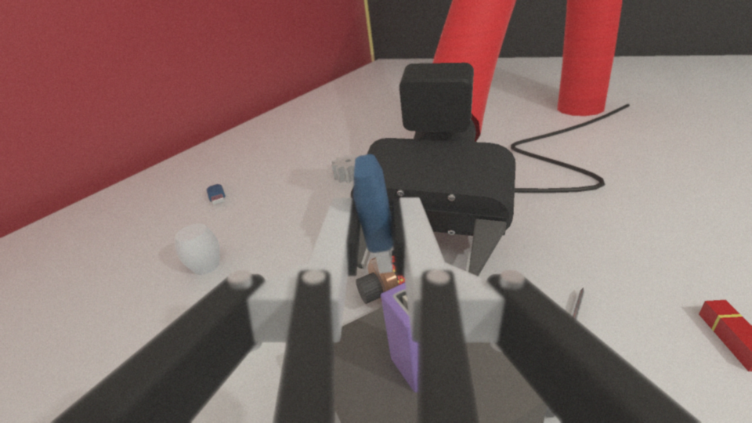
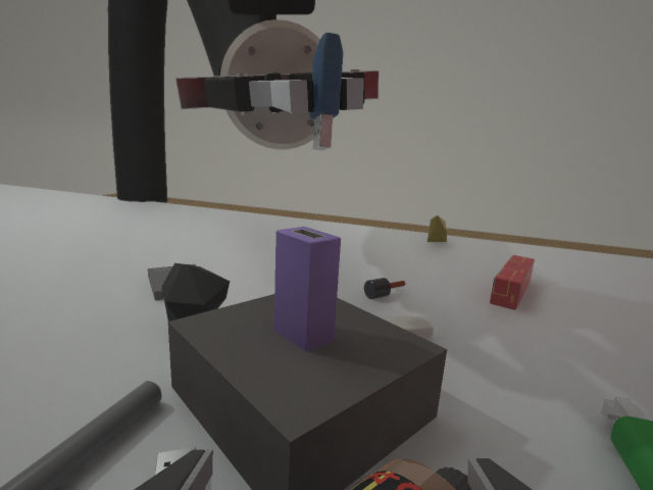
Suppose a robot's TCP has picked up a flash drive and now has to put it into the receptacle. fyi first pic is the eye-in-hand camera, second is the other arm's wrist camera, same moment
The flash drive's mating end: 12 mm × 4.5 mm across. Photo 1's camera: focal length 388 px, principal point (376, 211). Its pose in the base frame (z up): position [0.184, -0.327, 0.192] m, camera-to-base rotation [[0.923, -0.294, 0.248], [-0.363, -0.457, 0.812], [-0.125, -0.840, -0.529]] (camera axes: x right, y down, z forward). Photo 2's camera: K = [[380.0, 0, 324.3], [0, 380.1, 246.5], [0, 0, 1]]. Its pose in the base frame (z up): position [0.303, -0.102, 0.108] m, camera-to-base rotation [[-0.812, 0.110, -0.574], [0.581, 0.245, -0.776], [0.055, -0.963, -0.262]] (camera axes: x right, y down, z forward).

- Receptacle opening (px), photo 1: (408, 302)
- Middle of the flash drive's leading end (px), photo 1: (385, 260)
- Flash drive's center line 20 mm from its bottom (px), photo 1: (376, 216)
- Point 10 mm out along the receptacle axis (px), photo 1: (405, 284)
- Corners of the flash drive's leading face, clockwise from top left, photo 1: (379, 249), (391, 247), (392, 272), (379, 273)
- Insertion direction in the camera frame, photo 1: [0.13, 0.84, 0.53]
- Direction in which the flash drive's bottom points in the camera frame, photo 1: [0.17, 0.77, 0.62]
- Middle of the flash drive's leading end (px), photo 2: (321, 148)
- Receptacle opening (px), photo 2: (307, 233)
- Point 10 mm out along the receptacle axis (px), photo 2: (309, 207)
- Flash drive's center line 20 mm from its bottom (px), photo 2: (325, 94)
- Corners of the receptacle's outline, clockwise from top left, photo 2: (292, 231), (302, 229), (324, 236), (313, 238)
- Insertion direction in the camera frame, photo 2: [-0.06, 0.96, 0.26]
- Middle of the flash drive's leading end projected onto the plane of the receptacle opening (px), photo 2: (317, 228)
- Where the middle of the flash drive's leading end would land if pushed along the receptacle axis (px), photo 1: (394, 321)

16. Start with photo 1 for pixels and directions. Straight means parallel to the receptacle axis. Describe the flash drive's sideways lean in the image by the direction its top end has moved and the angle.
Left, 3°

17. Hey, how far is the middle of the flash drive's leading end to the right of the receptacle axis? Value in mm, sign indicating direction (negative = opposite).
-6.4

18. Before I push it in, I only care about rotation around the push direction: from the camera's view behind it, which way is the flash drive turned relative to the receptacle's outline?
Clockwise

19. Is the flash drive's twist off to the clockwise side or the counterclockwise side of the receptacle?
clockwise

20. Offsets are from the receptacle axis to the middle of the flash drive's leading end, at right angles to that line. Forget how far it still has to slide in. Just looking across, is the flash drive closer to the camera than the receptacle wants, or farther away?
closer

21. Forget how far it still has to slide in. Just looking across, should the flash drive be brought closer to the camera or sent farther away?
farther away

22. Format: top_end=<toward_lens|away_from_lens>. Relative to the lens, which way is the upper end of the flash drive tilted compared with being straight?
top_end=toward_lens

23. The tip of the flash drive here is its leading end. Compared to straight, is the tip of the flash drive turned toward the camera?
No

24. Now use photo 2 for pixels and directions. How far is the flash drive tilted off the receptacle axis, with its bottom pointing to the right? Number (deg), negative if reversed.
-1
